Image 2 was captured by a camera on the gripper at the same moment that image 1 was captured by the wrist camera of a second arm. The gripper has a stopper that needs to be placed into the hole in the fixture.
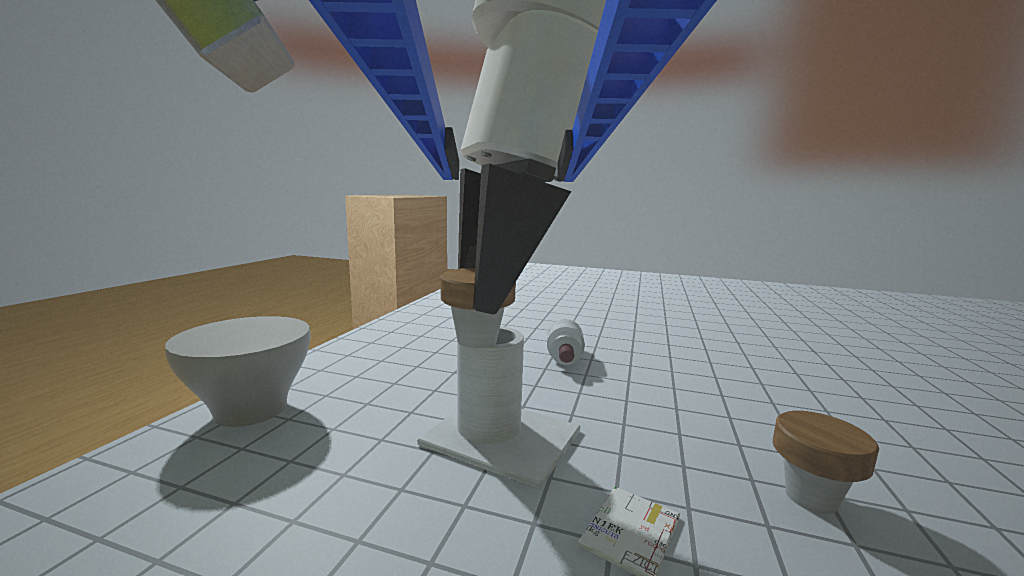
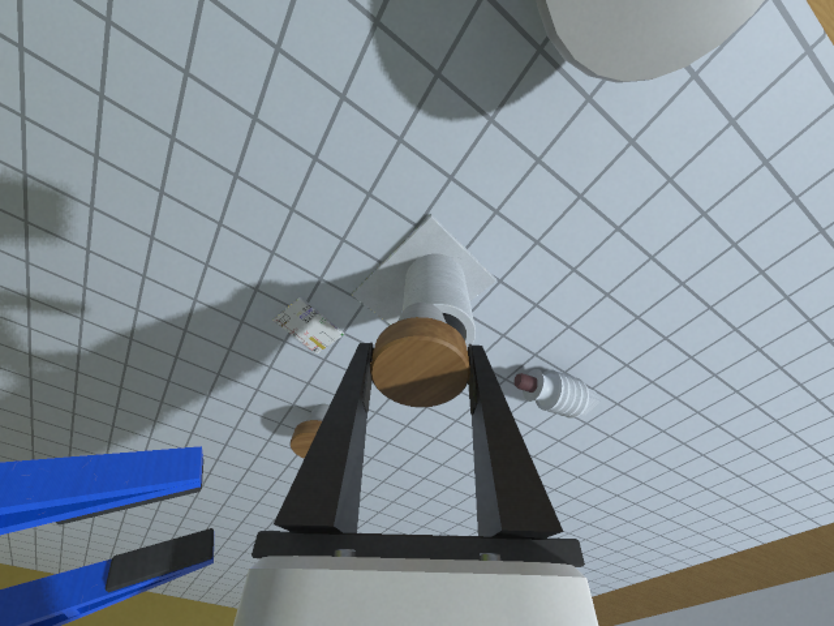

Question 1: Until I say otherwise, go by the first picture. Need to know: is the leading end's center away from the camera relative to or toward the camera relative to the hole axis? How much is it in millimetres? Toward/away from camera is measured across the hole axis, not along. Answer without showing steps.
Toward, 9.8 mm

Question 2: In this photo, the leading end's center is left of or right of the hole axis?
Left

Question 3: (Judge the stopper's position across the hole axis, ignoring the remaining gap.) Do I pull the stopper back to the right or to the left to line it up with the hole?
right
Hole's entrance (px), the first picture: (490, 335)
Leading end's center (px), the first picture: (477, 341)
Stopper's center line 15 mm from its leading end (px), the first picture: (477, 314)
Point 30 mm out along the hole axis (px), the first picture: (491, 282)
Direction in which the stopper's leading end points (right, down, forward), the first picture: [-0.04, 0.97, 0.24]
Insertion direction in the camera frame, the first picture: [-0.03, 0.97, 0.23]
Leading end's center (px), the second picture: (422, 320)
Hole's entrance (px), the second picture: (437, 336)
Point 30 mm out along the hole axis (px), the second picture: (440, 381)
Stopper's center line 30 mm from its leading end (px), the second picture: (420, 365)
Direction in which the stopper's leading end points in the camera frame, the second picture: [0.04, -0.58, 0.82]
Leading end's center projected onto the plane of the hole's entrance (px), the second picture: (422, 320)
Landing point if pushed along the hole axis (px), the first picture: (477, 341)
